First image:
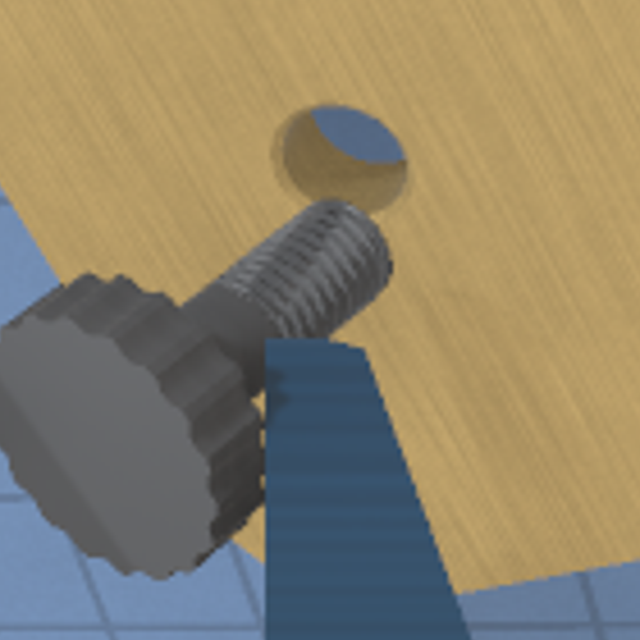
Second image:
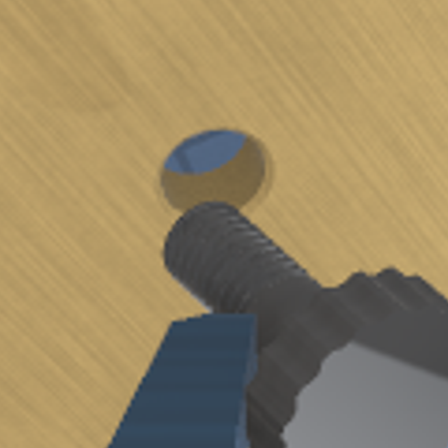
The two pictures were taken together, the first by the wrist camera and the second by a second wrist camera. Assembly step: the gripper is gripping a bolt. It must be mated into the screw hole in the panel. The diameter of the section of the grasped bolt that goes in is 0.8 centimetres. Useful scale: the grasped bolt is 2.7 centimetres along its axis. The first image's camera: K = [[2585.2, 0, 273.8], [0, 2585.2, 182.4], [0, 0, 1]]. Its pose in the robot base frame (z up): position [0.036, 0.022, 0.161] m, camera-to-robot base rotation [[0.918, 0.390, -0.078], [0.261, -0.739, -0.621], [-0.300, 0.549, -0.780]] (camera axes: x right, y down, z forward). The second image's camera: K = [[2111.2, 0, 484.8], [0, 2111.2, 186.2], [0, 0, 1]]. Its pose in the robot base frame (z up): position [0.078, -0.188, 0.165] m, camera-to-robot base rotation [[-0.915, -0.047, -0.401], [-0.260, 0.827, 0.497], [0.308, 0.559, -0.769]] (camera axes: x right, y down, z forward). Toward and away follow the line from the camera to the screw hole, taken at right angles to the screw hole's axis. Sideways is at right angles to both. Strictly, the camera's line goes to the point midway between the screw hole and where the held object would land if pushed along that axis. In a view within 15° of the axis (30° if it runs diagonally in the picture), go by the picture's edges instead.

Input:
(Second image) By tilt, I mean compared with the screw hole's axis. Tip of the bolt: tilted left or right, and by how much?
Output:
Left by 19°

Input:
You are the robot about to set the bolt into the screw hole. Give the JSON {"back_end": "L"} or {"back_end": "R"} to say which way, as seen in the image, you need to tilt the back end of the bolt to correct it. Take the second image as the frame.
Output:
{"back_end": "L"}

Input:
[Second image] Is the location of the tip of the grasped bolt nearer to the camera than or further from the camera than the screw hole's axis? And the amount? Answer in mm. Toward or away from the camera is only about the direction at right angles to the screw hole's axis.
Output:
0.9 mm nearer

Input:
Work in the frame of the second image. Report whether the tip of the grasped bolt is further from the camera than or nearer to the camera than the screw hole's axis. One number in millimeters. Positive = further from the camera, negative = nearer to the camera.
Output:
-0.9

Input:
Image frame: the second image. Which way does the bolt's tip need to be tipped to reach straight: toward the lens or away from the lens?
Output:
Away from the lens, by 5°.

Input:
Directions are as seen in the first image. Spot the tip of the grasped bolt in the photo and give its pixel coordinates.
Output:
[348, 246]

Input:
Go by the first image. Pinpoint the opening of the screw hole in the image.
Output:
[341, 166]

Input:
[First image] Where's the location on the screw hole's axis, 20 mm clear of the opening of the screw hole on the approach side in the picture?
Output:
[256, 333]

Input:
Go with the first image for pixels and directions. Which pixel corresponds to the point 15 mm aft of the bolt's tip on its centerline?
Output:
[213, 355]

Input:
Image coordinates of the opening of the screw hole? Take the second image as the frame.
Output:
[215, 178]

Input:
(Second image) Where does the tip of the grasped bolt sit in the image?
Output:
[201, 239]

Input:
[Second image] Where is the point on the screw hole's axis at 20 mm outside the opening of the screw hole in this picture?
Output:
[267, 317]

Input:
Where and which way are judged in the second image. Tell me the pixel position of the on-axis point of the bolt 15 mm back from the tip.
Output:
[299, 331]

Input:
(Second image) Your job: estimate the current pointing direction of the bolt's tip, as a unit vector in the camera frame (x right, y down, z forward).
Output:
[-0.61, -0.47, 0.64]

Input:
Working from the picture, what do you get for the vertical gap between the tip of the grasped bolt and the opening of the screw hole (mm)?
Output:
8.7

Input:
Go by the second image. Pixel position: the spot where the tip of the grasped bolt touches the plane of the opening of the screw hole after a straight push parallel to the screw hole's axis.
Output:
[180, 182]

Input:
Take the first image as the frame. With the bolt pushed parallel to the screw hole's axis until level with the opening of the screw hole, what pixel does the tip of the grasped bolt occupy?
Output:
[382, 177]
